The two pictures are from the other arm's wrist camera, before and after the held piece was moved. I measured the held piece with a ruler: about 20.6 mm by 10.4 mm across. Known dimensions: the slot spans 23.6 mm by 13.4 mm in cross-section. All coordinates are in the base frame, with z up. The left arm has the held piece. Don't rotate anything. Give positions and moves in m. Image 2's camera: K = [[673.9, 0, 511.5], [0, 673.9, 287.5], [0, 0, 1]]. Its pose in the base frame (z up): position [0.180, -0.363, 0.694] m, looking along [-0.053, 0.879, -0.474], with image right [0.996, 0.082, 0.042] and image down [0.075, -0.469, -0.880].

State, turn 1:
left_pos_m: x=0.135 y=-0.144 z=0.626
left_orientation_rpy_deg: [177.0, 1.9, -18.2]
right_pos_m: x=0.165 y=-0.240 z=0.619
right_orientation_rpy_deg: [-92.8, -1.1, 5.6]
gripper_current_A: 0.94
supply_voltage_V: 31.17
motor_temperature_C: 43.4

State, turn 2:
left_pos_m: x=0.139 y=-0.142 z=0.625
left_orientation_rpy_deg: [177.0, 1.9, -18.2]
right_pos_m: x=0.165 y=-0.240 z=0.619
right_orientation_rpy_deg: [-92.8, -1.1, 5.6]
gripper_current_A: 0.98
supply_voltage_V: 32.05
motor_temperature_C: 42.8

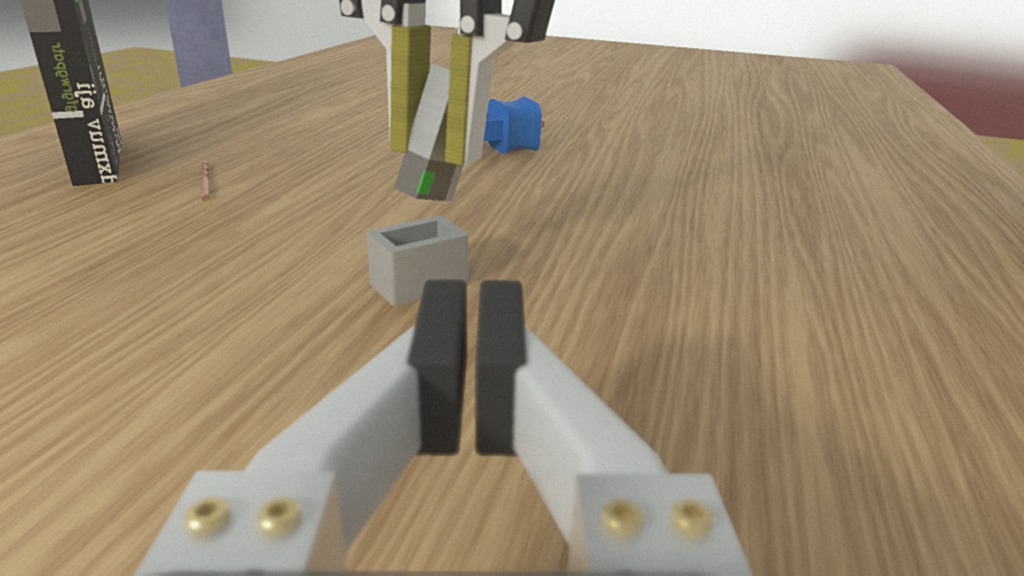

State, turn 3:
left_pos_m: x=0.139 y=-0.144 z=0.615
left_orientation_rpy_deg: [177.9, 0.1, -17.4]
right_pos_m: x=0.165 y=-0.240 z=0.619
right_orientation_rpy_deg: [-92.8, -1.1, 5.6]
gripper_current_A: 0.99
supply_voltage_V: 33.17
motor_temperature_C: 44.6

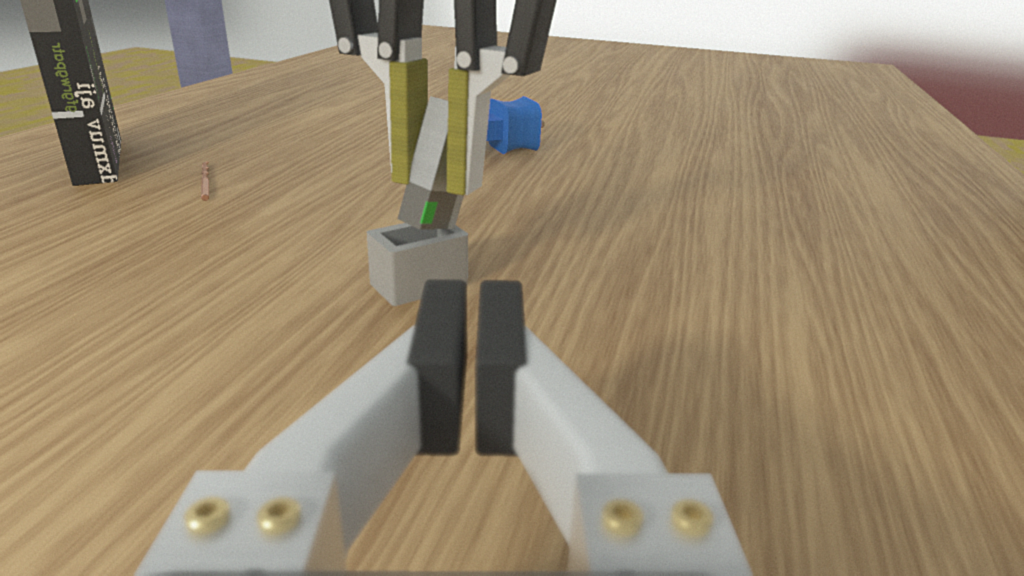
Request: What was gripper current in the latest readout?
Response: 0.99 A

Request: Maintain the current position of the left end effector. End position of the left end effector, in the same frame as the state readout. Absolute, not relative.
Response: x=0.139 y=-0.144 z=0.615

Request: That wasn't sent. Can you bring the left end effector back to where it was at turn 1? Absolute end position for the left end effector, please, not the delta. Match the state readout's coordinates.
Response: x=0.135 y=-0.144 z=0.626
